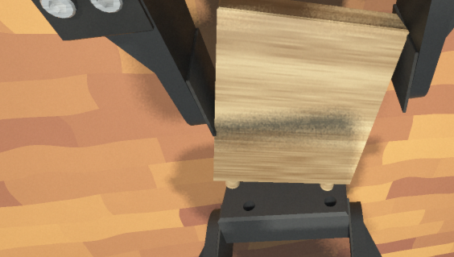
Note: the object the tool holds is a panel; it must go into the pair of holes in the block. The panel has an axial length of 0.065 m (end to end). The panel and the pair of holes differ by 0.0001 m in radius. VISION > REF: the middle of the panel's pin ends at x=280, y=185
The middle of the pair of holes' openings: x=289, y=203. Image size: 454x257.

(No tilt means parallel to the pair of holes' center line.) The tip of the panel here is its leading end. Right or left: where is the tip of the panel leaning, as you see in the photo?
left

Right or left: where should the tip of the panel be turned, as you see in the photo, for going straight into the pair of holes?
right

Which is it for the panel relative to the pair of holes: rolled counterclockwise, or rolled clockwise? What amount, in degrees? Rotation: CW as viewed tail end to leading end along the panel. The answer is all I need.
7° counterclockwise

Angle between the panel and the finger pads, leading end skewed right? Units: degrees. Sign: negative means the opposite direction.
-15

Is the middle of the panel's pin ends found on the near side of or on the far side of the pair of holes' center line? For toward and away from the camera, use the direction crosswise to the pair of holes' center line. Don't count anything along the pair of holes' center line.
near side

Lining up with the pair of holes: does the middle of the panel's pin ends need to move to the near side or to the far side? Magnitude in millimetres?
7.1 mm to the far side

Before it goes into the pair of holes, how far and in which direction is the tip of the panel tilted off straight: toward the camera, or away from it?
4° away from the camera

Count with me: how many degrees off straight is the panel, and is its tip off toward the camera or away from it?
4 degrees, away from the camera.

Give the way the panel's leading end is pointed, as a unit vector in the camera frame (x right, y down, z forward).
[-0.18, 0.78, 0.60]

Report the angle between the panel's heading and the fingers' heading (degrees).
19

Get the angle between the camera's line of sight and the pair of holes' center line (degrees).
37

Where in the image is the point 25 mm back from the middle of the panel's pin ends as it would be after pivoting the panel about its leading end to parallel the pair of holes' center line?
x=268, y=131

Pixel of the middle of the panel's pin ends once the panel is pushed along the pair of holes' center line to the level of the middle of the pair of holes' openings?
x=288, y=219

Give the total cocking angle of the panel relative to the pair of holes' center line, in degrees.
16
